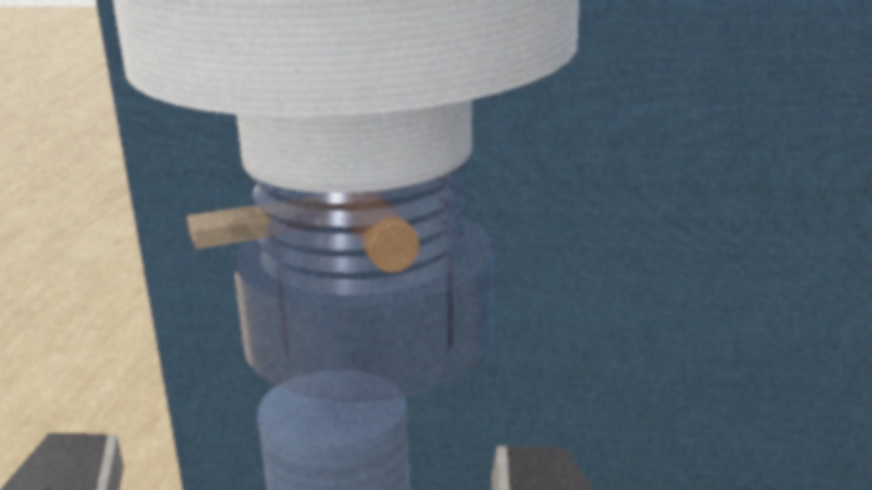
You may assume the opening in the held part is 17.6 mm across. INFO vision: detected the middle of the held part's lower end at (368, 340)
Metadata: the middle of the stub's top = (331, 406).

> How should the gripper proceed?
Move the held part 4 mm left and 2 mm away from the camera. Then guide it straight on.

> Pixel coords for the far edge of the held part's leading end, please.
(362, 288)

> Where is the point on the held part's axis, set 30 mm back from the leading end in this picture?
(350, 38)

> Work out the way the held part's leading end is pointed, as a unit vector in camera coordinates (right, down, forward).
[0.05, 0.83, 0.56]

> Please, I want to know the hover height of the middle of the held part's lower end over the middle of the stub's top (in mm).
9 mm

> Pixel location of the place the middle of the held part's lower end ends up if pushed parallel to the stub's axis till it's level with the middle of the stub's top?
(372, 411)

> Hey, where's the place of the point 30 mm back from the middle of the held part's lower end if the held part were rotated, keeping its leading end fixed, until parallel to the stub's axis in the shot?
(350, 38)

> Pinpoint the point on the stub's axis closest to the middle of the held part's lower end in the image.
(326, 335)
